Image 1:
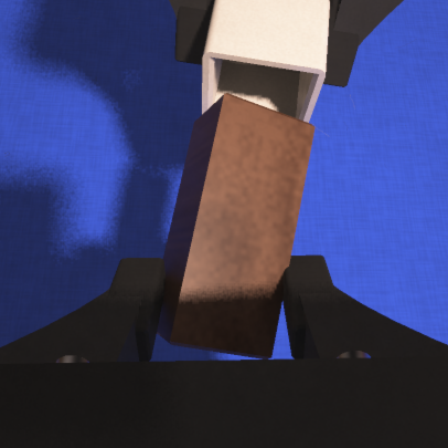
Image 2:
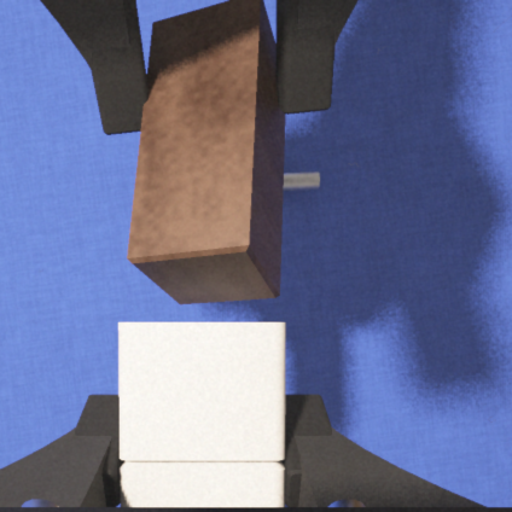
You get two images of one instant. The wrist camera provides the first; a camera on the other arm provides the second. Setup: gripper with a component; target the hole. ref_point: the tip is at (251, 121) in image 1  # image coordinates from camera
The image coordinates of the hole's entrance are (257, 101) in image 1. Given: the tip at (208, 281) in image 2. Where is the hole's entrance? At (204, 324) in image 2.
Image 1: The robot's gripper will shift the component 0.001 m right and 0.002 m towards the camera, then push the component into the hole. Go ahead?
Not yet. That move goes the wrong way. Tilt the component's tail end 4 degrees right and 16 degrees towards the camera, pivoting on its tip. Roll it 20 degrees counterclockwise, as seen from its tail end. Move the component 0.001 m right and 0.002 m away from the camera. Then push it straight in.
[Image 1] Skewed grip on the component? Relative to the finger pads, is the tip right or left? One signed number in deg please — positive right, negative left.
+13
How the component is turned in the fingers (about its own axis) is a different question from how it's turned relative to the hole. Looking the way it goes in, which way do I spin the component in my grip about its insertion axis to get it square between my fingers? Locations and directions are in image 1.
Counterclockwise
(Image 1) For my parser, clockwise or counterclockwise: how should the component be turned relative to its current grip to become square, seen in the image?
counterclockwise
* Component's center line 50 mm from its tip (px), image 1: (209, 322)
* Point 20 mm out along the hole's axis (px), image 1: (248, 166)
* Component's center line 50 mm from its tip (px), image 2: (222, 68)
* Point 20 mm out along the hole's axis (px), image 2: (204, 223)
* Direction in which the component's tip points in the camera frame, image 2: [-0.06, 0.97, -0.24]
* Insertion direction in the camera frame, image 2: [0.00, 1.00, 0.05]
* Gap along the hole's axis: 0.008 m
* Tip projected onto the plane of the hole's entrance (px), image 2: (208, 324)
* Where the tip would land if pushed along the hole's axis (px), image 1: (255, 95)
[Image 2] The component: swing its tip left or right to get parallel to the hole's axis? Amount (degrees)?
Right, 4 degrees
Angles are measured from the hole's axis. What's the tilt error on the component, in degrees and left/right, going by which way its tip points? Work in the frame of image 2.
4° left
